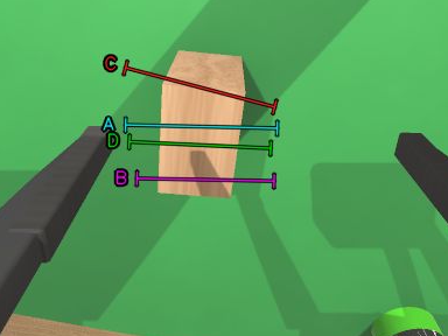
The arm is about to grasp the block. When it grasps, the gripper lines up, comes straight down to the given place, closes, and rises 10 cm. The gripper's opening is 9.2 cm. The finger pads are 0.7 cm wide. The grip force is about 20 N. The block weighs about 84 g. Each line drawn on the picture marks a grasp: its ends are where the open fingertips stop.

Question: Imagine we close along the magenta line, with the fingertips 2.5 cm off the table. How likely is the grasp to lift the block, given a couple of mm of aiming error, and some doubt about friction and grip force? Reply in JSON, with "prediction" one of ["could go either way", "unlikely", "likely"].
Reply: {"prediction": "unlikely"}
